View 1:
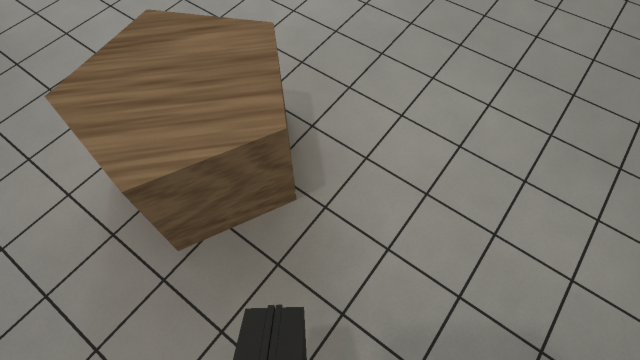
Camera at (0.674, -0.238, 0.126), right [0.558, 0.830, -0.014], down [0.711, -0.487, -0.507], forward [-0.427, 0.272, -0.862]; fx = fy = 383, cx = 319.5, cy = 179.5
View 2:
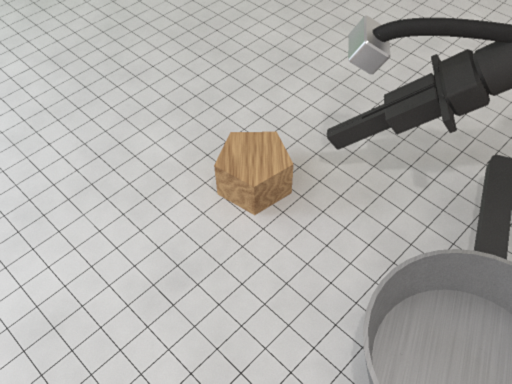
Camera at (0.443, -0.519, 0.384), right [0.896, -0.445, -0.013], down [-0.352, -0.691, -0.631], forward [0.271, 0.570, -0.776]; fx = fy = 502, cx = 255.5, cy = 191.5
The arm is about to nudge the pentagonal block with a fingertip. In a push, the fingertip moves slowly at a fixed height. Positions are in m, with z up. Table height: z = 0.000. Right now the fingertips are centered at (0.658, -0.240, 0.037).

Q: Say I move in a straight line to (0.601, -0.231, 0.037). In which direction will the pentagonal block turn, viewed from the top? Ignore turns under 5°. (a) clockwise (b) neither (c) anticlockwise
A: b

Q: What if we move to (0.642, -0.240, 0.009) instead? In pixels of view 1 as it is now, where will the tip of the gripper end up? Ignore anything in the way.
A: (260, 305)
